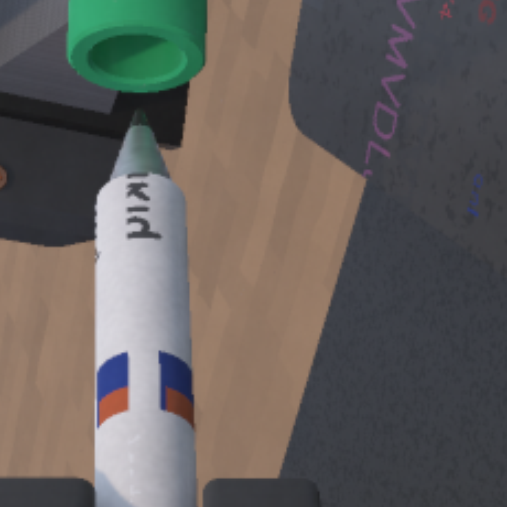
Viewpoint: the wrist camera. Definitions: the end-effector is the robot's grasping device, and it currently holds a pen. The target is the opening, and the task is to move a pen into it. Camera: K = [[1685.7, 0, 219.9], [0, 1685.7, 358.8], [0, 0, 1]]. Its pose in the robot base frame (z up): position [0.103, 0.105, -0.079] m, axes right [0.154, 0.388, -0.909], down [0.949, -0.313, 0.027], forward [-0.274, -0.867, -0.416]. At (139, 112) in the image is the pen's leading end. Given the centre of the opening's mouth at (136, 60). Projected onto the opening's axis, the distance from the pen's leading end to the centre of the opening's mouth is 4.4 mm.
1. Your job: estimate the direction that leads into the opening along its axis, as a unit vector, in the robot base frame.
[-0.99, 0.00, -0.17]

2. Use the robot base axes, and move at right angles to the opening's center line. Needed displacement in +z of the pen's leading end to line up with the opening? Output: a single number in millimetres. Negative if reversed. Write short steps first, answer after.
Move right ≈ -0.4 mm, along [0.16, 0.34, -0.93]
Move away from the camera ≈ -3.1 mm, along [0.06, -0.94, -0.33]
z: -0.4 × -0.93 + -3.1 × -0.33 = 1.4 mm
Final answer: +1.4

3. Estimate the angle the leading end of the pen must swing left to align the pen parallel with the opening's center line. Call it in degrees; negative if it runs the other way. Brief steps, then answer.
Leading end at (139, 112)
30 mm back along its center line: (143, 337)
If it were straight, that would be at (134, 382)
The difference has a component of 7.8 px right
At about 10.36 px/mm, that's 7.8 / 10.36 = 0.8 mm
Its tail end leans asin(0.8 / 30) = 2° that way, so its leading end points left
Final answer: -2

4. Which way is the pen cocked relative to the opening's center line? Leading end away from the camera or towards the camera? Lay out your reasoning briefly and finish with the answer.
If it were straight, the pen would be seen about 62° from end-on
It's seen about 44° from end-on
Its tail end leans 62 - 44 = 18° towards the camera, so its leading end points away from the camera
Final answer: away

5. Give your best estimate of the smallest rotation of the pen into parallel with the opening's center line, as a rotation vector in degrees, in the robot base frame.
[3, 4, -17]

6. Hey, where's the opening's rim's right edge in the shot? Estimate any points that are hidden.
(182, 61)

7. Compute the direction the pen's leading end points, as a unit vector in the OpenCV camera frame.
[-0.04, -0.80, 0.60]

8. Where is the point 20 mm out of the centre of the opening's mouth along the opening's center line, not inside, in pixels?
(133, 235)

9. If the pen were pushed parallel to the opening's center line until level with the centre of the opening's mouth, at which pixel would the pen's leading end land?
(140, 75)

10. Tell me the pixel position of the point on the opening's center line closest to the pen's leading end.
(136, 97)
